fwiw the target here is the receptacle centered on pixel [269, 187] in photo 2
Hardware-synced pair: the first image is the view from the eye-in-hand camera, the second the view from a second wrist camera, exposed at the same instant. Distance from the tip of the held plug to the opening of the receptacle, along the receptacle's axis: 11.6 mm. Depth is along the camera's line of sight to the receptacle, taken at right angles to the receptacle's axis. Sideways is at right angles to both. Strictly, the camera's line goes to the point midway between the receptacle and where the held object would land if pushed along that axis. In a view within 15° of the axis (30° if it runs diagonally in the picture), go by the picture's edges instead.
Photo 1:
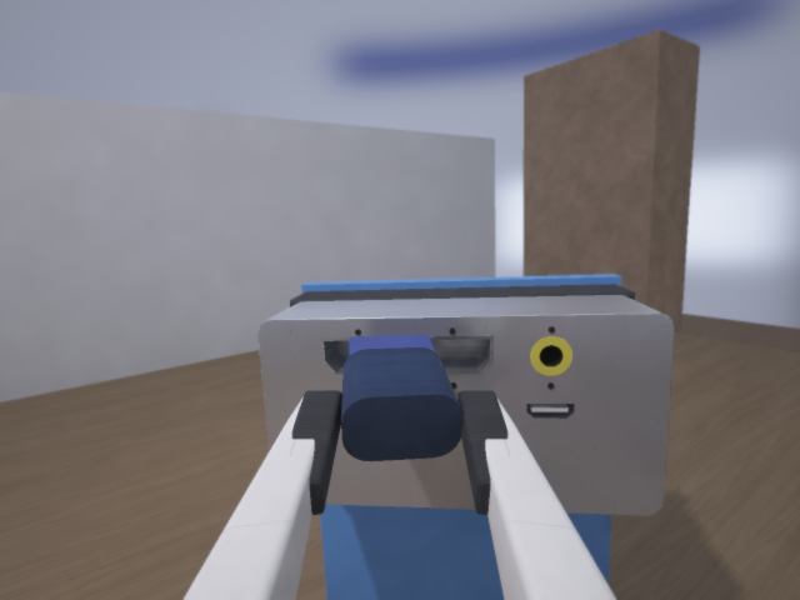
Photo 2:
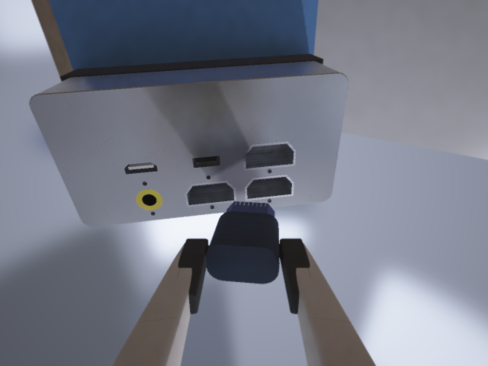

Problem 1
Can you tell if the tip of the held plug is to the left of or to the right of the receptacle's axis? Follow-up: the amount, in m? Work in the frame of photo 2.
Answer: left, 0.0123 m
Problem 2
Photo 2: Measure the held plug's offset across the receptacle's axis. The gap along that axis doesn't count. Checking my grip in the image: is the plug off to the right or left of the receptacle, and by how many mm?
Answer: Left, 12.3 mm
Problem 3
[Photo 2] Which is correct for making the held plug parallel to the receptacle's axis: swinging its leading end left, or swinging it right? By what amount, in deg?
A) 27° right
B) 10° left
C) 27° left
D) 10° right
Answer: B
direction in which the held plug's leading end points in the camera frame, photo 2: [0.10, -0.39, 0.91]
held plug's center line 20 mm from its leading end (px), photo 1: (395, 386)
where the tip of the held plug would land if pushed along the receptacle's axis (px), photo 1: (394, 341)
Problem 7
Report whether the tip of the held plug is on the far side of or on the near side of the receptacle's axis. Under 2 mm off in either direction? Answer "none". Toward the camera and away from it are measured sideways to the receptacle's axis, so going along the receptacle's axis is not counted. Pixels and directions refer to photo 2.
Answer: far side
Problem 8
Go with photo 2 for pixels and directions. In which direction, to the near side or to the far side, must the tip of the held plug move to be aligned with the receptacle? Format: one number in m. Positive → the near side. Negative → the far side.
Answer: 0.0024
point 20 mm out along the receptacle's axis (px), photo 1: (344, 378)
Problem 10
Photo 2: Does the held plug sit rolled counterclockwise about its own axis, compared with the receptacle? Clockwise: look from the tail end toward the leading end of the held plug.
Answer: no
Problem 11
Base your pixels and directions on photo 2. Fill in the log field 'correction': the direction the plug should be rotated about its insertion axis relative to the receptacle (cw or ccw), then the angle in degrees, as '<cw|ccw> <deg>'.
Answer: ccw 3
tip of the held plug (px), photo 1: (388, 352)
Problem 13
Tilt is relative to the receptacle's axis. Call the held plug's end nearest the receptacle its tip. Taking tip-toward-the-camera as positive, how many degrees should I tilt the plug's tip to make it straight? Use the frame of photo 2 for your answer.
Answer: 12 degrees
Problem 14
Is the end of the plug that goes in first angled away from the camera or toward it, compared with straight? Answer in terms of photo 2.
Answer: away
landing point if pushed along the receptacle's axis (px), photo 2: (247, 198)
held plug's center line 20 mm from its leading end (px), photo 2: (246, 235)
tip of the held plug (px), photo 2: (250, 211)
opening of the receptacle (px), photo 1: (359, 357)
